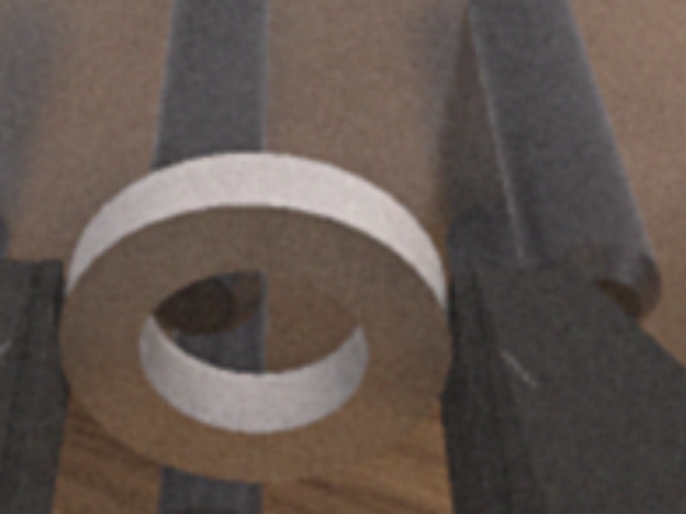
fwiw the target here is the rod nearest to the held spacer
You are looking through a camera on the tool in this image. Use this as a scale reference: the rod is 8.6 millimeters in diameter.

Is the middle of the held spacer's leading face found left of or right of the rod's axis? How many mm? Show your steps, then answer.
Leading end at (255, 299), rod at (197, 305)
Gap along the axis ≈ 6.7 mm
Pushed straight on, it lands at (257, 229)
Its miss has a component of 55.6 px right
Scale that way ≈ 15.6 px/mm
Offset = 55.6 / 15.6 = 3.6 mm
So: 3.6 mm right
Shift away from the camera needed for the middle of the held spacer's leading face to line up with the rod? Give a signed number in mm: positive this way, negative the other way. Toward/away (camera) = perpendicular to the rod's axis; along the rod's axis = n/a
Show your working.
Leading end at (255, 299), rod at (197, 305)
Gap along the axis ≈ 6.7 mm
Pushed straight on, it lands at (257, 229)
Its miss has a component of 79.7 px toward the camera
Scale that way ≈ 11.99 px/mm
Offset = 79.7 / 11.99 = 6.6 mm
So: 6.6
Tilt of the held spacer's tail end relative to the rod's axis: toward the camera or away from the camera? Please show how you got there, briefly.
Leading end at (255, 299)
10 mm back along its center line: (249, 428)
If it were straight, that would be at (252, 423)
The difference has a component of 5.0 px away from the camera
At about 13.17 px/mm, that's 5.0 / 13.17 = 0.4 mm
Its tail end leans asin(0.4 / 10) = 2° that way, so its leading end points toward the camera
So: Away
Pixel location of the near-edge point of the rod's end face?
(198, 275)
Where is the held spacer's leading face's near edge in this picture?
(266, 150)
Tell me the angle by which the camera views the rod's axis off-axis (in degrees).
41
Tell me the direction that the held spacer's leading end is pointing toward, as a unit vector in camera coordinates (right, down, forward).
[0.07, -0.64, 0.77]
